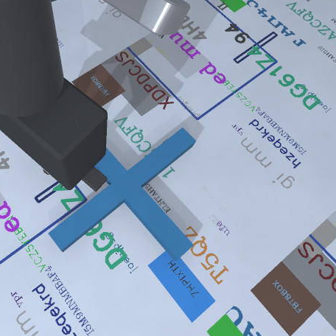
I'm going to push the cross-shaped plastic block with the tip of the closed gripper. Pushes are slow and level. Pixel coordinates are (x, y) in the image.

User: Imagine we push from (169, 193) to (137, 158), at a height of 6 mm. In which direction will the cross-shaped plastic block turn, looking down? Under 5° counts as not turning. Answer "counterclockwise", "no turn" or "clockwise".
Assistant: counterclockwise
